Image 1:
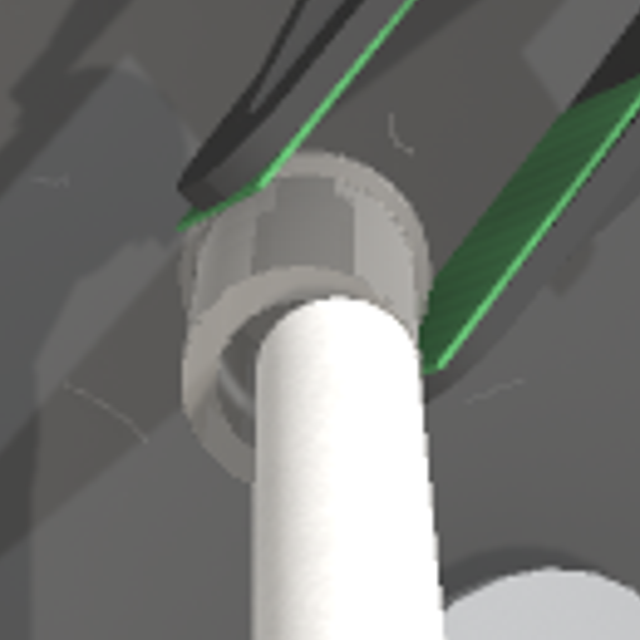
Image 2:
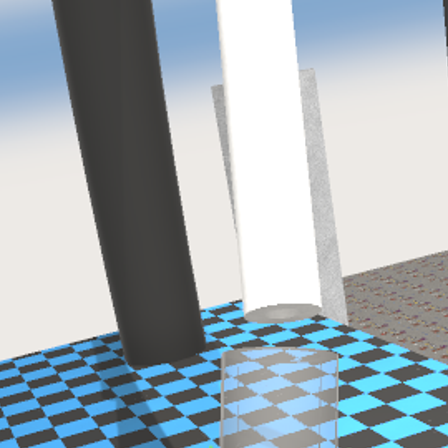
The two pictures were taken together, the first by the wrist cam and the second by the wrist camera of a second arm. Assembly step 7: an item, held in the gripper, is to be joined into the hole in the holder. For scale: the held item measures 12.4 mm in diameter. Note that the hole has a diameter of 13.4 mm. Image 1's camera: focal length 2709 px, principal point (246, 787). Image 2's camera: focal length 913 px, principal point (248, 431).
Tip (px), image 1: (337, 373)
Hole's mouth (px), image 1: (301, 383)
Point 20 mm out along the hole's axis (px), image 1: (297, 476)
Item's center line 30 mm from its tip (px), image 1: (345, 575)
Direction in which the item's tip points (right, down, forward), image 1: [0.01, -0.58, 0.82]
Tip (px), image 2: (282, 313)
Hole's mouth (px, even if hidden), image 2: (280, 355)
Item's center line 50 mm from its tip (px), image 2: (255, 19)
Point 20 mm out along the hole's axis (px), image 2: (282, 233)
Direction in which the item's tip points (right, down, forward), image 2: [0.09, 0.99, -0.13]
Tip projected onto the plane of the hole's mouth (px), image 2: (282, 351)
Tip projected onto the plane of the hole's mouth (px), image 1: (337, 347)

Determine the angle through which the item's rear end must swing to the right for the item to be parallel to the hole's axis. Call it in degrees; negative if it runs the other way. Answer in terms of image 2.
6.3

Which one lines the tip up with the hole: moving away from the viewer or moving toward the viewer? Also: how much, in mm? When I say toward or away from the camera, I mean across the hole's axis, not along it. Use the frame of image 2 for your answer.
Away, 4.0 mm

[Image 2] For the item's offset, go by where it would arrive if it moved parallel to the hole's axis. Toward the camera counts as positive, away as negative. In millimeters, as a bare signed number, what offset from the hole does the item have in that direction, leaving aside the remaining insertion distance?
4.0

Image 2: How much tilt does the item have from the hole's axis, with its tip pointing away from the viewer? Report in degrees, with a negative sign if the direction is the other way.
-4.0

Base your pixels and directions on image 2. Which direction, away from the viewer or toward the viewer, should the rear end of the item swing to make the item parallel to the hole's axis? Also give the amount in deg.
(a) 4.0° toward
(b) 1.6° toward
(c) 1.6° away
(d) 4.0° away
a
